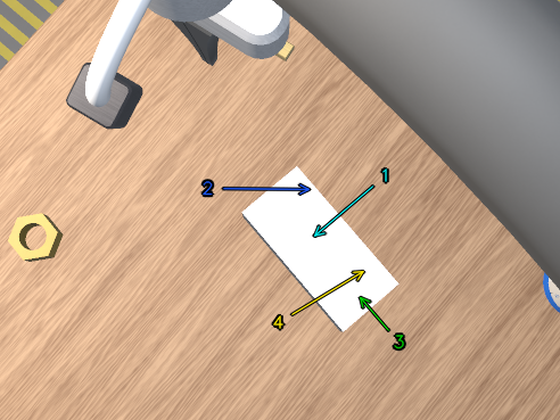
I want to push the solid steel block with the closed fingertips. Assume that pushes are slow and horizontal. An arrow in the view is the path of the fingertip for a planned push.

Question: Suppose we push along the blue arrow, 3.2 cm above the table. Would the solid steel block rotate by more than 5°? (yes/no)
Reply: yes
